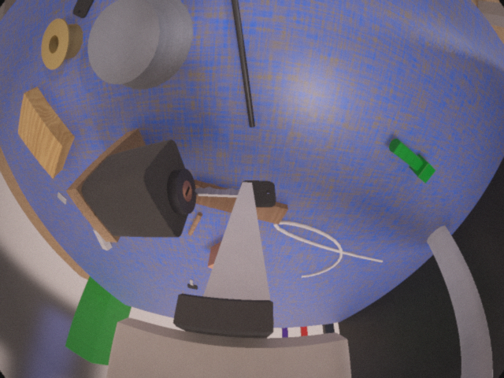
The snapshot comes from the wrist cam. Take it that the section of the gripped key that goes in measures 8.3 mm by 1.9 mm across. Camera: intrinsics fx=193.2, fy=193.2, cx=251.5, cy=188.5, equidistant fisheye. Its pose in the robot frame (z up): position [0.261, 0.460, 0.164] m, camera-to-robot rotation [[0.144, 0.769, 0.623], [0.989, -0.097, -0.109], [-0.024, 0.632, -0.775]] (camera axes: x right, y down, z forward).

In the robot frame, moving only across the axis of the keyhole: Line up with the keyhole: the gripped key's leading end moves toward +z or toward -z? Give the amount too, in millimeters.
+z, 8.6 mm
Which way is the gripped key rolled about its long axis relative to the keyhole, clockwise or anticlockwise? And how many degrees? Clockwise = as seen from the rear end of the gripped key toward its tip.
Unclear from this view: somewhere between 23° clockwise and 19° anticlockwise. A closer look or another angle would help.
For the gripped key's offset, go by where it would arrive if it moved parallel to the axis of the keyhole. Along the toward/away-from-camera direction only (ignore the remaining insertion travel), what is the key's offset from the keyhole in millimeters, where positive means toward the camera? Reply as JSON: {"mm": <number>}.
{"mm": -11.2}
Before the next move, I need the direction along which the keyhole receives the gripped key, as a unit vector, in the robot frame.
[0.00, -1.00, 0.00]
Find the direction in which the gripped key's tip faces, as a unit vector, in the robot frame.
[-0.17, -0.99, 0.00]
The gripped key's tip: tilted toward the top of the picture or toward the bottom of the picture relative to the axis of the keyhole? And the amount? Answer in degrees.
up, 8°
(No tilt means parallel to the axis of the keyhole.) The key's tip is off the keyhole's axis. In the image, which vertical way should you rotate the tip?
Down
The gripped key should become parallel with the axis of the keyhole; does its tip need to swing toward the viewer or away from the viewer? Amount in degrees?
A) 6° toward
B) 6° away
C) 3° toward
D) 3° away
B
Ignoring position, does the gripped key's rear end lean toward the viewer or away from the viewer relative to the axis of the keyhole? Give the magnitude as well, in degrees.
away, 6°
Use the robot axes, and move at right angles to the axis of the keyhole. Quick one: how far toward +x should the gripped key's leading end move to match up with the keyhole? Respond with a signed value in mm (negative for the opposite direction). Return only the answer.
-7.1
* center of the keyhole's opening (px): [187, 191]
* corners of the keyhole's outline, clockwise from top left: [188, 185], [189, 188], [186, 197], [184, 193]
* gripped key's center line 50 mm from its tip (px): [264, 193]
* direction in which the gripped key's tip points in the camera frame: [-1.00, -0.03, 0.00]
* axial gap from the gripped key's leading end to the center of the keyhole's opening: 1.2 mm
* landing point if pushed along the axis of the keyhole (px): [193, 191]
